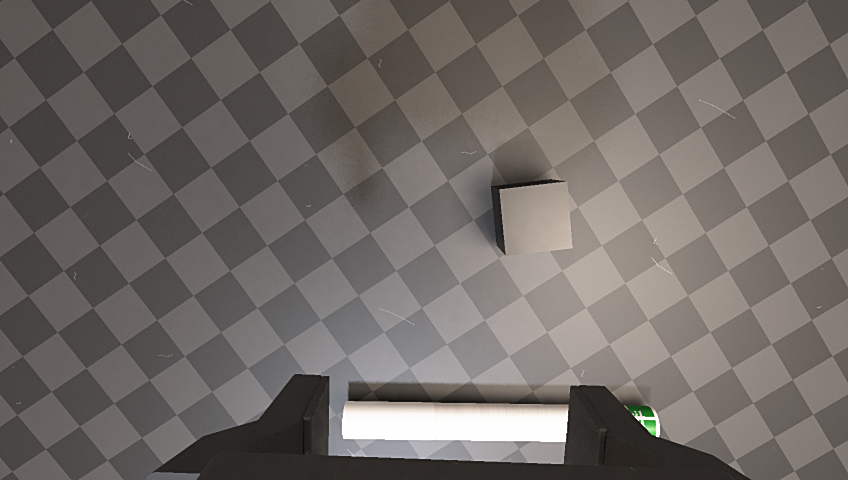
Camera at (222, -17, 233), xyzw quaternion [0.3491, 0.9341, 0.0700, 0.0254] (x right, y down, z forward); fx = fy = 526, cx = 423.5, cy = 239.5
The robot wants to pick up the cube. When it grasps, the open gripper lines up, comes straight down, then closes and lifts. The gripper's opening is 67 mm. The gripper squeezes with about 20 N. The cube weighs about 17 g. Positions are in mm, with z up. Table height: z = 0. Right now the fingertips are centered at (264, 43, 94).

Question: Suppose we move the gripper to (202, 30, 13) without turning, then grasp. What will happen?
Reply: It's held firmly, and lifts cleanly.
